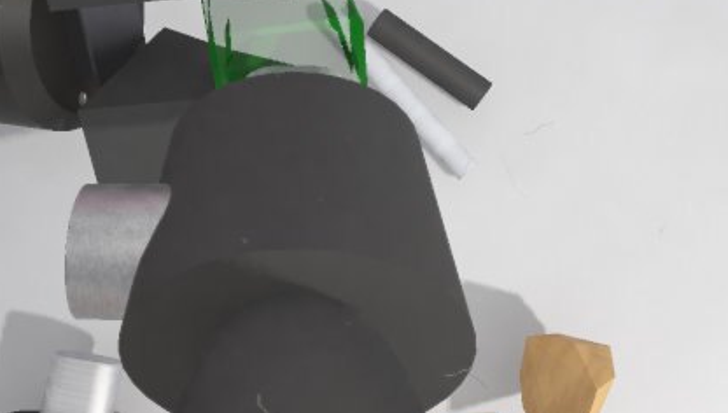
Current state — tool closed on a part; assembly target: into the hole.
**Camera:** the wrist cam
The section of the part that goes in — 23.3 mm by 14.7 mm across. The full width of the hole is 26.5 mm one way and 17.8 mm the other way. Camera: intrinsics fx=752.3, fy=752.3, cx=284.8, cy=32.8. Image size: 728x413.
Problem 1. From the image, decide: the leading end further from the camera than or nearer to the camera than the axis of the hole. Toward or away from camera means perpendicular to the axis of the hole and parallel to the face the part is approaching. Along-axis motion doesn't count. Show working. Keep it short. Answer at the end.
Leading end at [293, 96], hole at [290, 74]
Gap along the axis ≈ 4.0 mm
Pushed straight in, it lands at [291, 86]
Its miss has a component of 12.0 px further from the camera
Scale that way ≈ 4.13 px/mm
Offset = 12.0 / 4.13 = 2.9 mm
So: Further
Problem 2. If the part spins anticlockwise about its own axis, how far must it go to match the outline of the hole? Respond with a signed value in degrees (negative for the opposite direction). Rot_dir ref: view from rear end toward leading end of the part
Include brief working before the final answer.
Across its leading end, its midline runs from [240, 96] to [347, 96]
Matched to the hole, that would run from [240, 101] to [347, 91]
So it's rolled about 6° clockwise
So: +6
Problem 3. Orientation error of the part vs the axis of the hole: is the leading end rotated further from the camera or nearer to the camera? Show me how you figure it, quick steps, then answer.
Leading end at [293, 96]
50 mm back along its center line: [296, 266]
If it were straight, that would be at [329, 275]
The difference has a component of 13.6 px nearer to the camera
At about 5.15 px/mm, that's 13.6 / 5.15 = 2.6 mm
Its rear end leans asin(2.6 / 50) = 3° that way, so its leading end points further from the camera
So: Further
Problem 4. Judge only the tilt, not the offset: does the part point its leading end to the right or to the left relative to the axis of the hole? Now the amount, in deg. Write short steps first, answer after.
Leading end at [293, 96]
50 mm back along its center line: [296, 266]
If it were straight, that would be at [329, 275]
The difference has a component of 31.4 px to the left
At about 6.91 px/mm, that's 31.4 / 6.91 = 4.5 mm
Its rear end leans asin(4.5 / 50) = 5° that way, so its leading end points to the right
So: 5 degrees right
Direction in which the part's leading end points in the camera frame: [0.00, -0.42, 0.91]
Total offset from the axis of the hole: 2.9 mm
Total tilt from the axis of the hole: 6 degrees
